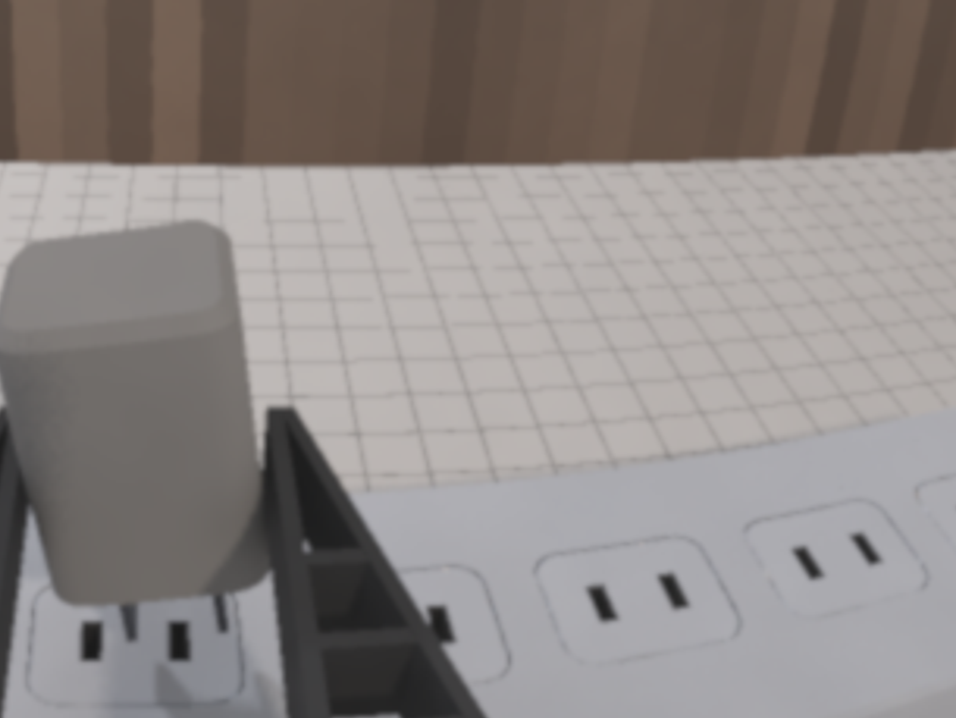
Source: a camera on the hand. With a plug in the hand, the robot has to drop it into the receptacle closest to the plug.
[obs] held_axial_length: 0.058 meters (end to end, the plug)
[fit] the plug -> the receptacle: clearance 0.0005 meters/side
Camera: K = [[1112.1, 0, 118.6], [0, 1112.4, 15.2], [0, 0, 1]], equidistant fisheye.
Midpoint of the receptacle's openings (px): (135, 641)
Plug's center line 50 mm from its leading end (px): (124, 334)
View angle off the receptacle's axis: 39°
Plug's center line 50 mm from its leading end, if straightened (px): (186, 345)
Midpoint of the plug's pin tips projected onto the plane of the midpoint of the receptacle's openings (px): (176, 649)
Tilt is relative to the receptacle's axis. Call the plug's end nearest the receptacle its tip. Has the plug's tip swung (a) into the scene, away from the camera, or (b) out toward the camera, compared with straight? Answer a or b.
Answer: b
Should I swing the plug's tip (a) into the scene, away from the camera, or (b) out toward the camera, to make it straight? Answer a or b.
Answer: a
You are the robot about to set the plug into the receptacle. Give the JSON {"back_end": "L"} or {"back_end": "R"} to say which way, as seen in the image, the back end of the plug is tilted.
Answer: {"back_end": "L"}
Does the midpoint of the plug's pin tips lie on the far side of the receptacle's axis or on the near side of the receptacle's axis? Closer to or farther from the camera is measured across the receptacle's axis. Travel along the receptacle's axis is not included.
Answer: Near side
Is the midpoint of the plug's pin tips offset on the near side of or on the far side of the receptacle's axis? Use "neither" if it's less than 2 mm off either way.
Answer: neither
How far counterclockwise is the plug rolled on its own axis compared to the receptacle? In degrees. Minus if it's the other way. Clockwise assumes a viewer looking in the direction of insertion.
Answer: -1
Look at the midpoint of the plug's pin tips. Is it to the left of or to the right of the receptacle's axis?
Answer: Right
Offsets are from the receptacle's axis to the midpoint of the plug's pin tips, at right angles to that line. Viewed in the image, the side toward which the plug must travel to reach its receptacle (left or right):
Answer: Left
